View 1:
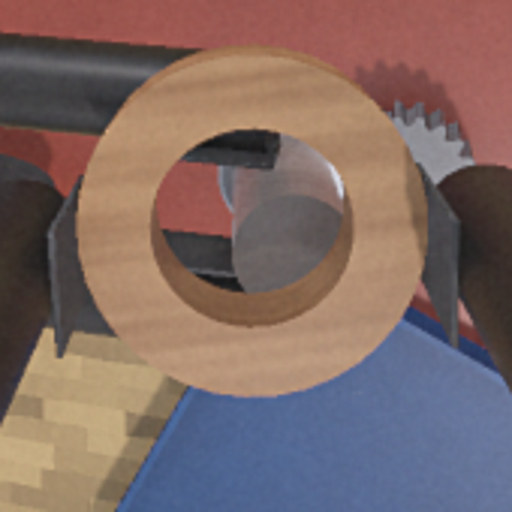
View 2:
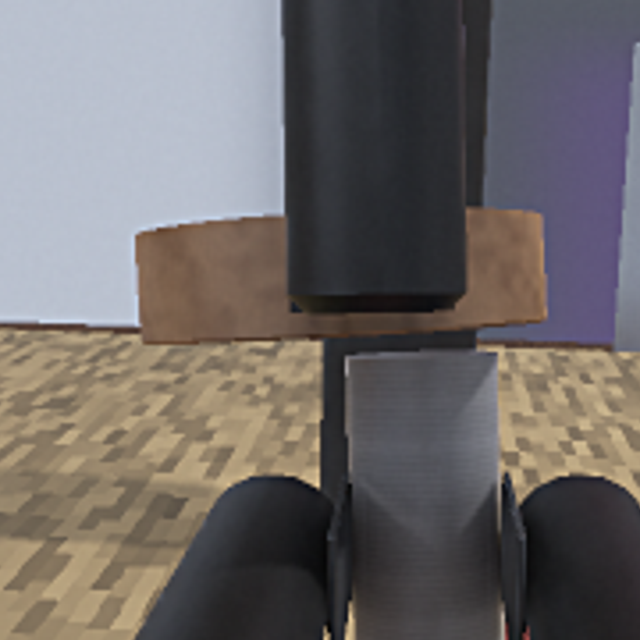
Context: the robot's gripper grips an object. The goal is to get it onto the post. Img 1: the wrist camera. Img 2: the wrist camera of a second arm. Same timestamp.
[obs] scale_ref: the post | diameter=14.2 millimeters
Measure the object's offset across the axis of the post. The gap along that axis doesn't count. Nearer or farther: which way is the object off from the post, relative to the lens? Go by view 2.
Nearer
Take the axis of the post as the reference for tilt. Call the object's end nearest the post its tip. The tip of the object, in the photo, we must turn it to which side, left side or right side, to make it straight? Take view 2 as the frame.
left
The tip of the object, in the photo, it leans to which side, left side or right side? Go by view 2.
right
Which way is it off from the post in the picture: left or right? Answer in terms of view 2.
Left
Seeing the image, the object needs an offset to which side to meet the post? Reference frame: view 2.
The right
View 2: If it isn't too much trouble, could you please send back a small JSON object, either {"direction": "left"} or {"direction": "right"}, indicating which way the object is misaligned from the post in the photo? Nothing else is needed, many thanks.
{"direction": "left"}
